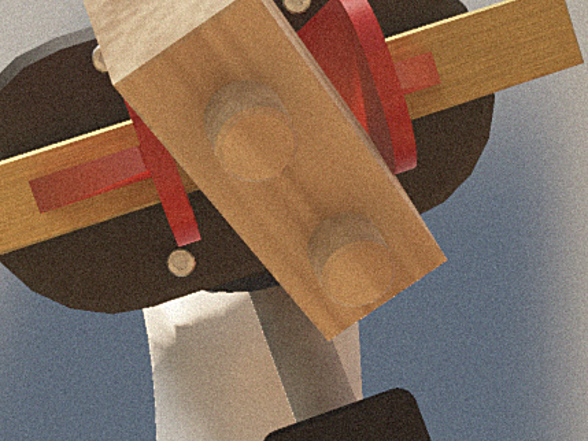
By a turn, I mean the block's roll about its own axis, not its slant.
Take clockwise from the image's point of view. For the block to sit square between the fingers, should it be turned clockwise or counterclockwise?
Clockwise

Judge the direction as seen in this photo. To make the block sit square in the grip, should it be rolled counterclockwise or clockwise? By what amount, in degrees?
Clockwise, 18°

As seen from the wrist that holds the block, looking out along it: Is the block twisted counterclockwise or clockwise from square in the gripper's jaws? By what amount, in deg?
Clockwise, 18°
